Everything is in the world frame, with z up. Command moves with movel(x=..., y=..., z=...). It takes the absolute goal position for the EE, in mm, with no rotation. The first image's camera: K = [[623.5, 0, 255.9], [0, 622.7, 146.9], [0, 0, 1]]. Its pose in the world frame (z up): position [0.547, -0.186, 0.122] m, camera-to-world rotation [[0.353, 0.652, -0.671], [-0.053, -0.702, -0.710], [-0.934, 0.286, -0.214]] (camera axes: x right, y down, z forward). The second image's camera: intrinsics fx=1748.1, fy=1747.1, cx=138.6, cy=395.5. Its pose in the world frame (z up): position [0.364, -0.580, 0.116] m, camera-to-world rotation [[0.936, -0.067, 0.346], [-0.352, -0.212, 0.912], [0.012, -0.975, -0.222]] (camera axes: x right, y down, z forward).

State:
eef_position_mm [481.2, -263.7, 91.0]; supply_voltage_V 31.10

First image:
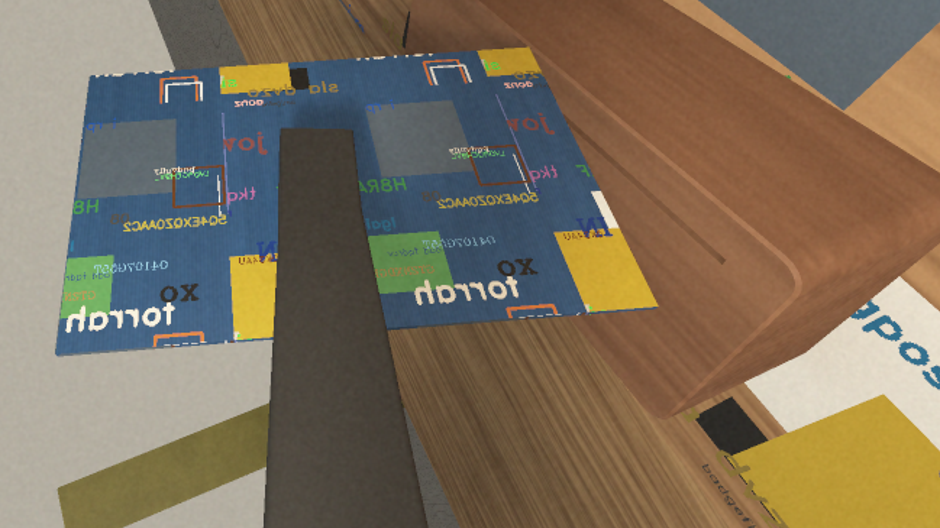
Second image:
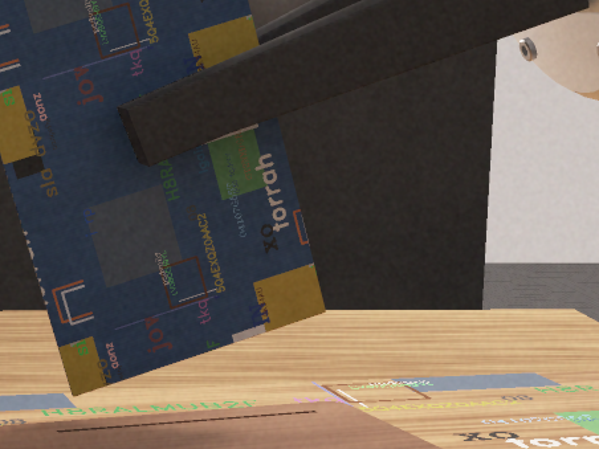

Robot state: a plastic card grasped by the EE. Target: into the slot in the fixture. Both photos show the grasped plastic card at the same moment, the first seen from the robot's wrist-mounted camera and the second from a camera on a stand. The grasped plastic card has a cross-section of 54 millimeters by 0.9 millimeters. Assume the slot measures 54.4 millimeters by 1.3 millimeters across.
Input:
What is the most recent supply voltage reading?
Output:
31.10 V

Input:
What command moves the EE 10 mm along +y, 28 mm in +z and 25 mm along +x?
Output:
movel(x=506.2, y=-253.7, z=119.0)
